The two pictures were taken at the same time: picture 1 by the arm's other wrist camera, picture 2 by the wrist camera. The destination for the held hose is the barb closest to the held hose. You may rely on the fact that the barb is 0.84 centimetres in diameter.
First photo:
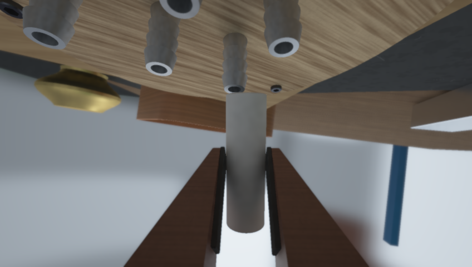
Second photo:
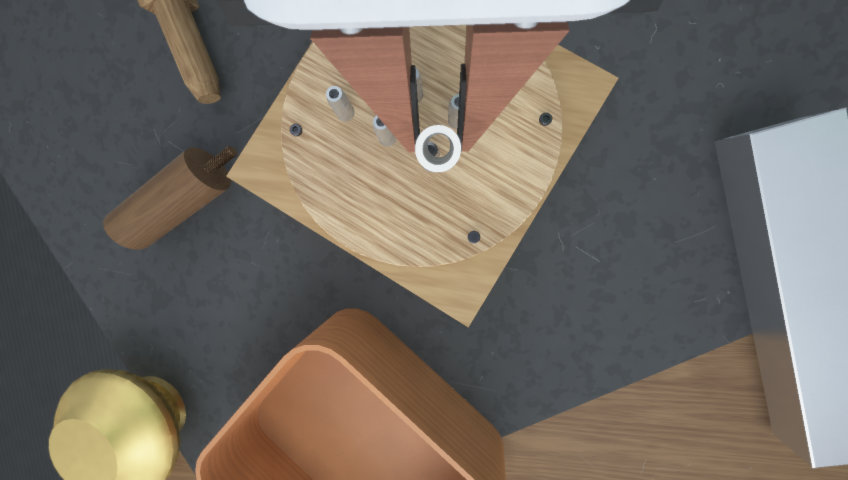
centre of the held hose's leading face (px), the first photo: (246,94)
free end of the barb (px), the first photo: (234,89)
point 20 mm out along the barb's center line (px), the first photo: (233,151)
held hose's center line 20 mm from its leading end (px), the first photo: (245,157)
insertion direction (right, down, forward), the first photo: [0.01, -0.97, 0.25]
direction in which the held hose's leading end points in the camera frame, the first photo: [0.00, -1.00, -0.10]
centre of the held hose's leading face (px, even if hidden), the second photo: (438,145)
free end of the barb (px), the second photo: (429,149)
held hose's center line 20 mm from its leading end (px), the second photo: (438,147)
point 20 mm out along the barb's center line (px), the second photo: (427,131)
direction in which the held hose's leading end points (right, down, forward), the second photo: [0.05, -0.28, 0.96]
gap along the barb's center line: 2 mm
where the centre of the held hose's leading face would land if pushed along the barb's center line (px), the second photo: (438,147)
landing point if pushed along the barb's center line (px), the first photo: (246,88)
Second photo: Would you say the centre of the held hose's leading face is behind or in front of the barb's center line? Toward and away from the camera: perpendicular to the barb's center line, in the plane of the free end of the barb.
behind
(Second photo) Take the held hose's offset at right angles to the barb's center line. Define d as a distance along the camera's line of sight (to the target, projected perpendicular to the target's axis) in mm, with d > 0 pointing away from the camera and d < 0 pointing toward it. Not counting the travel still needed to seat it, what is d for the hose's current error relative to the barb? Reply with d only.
1
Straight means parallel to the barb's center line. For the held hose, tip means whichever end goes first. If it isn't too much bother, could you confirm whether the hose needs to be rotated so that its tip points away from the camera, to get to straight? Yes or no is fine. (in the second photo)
No
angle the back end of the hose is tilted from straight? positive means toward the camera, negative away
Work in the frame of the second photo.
+20°
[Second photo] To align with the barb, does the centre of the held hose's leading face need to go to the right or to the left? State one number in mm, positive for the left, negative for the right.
4
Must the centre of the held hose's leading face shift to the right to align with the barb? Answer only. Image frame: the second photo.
no
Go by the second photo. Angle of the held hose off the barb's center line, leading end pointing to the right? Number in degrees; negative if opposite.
1
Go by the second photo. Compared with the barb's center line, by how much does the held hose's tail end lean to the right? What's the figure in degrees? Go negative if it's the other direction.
-1
